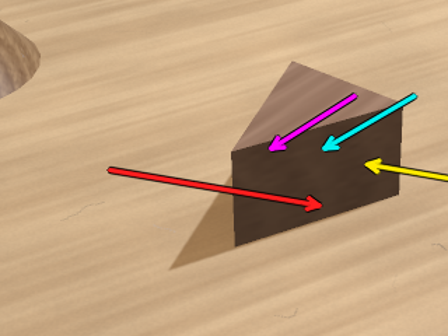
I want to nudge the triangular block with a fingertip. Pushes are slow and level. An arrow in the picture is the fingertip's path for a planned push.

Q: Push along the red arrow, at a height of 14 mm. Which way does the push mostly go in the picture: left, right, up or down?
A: right

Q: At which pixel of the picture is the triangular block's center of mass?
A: (310, 150)

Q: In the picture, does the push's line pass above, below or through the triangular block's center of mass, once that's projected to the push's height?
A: Below it

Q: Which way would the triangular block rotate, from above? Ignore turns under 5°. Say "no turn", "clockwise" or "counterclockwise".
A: counterclockwise
